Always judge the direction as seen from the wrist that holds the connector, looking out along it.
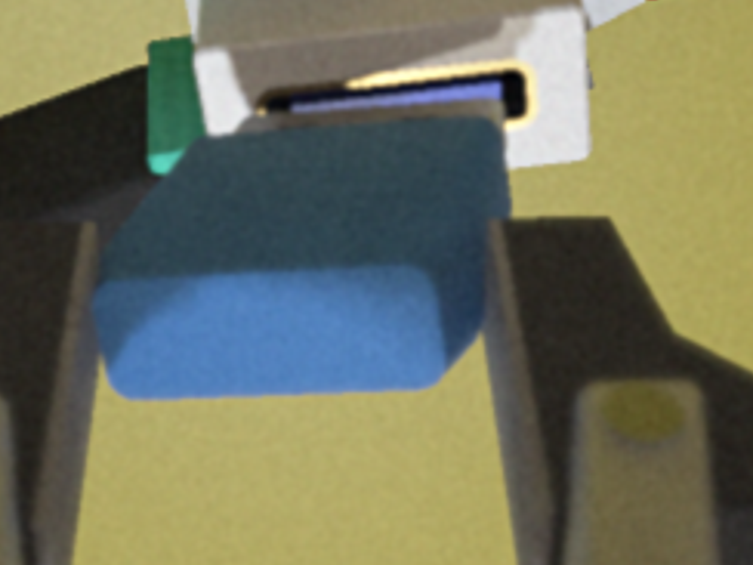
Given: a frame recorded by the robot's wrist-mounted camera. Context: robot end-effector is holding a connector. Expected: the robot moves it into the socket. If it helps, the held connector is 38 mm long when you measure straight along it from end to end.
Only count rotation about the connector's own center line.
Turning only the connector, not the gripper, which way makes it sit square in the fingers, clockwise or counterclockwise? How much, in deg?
clockwise, 8°
